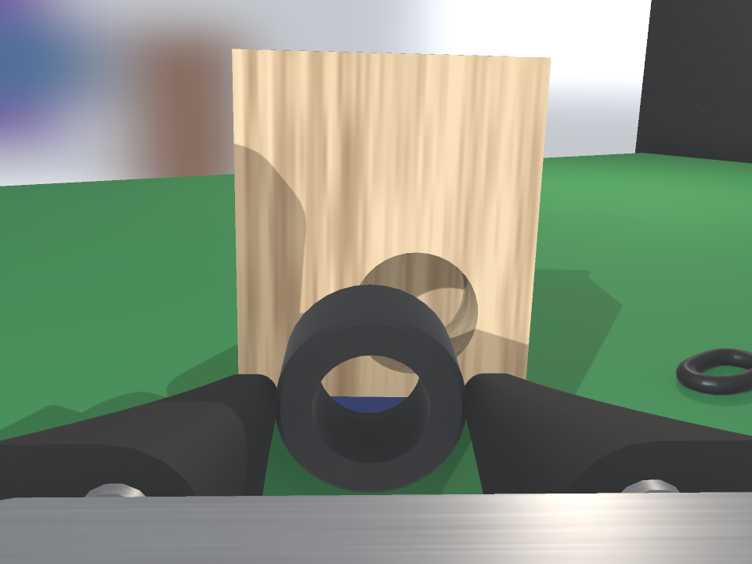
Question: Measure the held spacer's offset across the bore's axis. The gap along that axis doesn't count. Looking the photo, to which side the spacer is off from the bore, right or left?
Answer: Left
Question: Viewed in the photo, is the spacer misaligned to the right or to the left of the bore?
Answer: Left
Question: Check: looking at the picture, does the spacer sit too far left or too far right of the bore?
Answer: Too far left
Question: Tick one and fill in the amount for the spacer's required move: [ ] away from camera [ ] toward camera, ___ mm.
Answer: Away from camera, 6.9 mm
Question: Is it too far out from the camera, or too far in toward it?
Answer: Too far in toward the camera, 6.9 mm.
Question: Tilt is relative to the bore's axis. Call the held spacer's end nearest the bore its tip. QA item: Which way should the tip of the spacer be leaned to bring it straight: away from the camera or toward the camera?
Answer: The tip should be leaned 2° away from the camera.
